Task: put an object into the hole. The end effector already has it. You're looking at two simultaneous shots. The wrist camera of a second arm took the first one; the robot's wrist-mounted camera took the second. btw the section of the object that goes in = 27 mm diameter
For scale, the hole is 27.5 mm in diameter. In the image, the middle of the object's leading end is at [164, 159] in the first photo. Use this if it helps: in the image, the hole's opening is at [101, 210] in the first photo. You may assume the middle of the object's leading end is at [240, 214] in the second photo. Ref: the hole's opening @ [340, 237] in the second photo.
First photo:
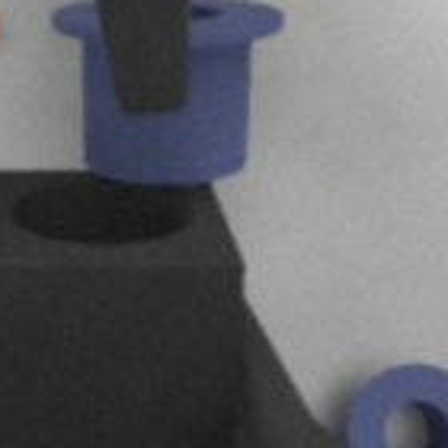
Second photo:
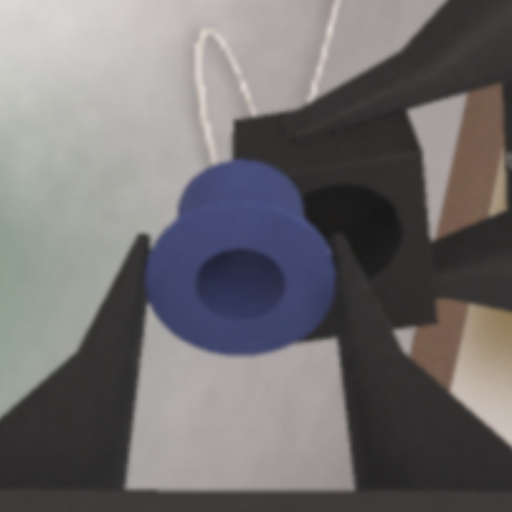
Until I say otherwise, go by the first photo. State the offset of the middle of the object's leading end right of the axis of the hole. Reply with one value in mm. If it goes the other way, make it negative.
+9.6

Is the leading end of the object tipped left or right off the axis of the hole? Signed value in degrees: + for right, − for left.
+1

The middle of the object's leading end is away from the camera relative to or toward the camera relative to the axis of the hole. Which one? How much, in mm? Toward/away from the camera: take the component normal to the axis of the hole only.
away, 21.1 mm

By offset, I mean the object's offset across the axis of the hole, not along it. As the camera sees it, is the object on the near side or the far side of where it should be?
the far side
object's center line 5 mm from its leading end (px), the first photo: [165, 129]
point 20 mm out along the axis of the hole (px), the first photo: [103, 77]
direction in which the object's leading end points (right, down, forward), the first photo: [0.01, 0.95, 0.32]
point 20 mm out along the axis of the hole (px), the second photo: [350, 293]
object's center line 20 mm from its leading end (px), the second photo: [240, 271]
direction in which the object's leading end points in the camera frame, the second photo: [0.01, -0.51, 0.86]
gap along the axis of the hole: 1.7 mm
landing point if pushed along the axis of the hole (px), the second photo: [240, 209]
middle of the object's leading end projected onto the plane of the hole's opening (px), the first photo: [164, 169]
